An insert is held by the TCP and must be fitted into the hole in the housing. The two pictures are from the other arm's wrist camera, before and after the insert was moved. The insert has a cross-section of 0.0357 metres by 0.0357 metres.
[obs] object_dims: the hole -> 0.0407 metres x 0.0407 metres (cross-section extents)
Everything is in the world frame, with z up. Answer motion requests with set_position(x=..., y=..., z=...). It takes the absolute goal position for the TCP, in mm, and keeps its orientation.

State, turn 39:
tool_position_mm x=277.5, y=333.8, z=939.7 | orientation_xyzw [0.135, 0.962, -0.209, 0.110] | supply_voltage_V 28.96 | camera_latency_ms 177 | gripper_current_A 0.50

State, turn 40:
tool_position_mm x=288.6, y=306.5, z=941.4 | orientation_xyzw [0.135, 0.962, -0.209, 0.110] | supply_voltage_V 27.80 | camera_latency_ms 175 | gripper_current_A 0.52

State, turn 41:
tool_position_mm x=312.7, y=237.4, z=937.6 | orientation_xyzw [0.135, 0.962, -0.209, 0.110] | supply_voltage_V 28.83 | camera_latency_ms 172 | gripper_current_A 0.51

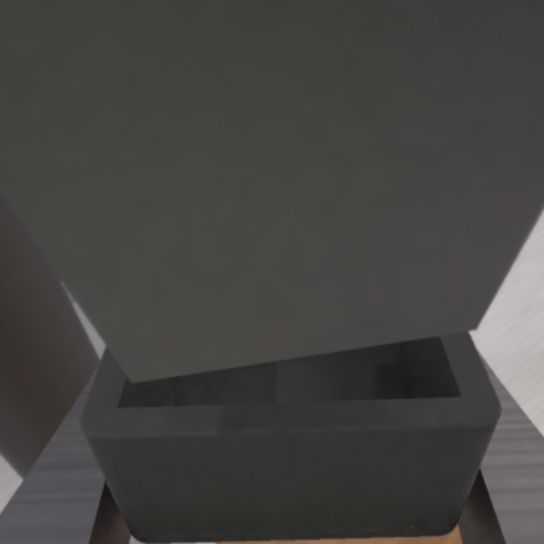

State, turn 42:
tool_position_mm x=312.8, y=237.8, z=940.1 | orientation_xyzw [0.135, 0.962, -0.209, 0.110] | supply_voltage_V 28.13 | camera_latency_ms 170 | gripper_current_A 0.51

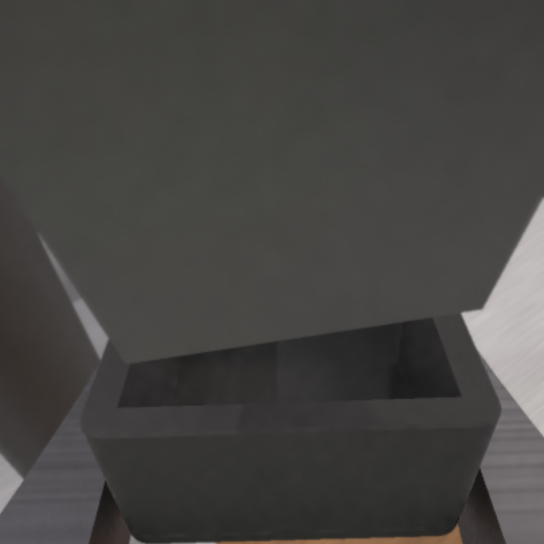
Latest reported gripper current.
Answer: 0.51 A
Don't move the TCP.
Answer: set_position(x=312.8, y=237.8, z=940.1)
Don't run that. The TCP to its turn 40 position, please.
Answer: set_position(x=288.6, y=306.5, z=941.4)
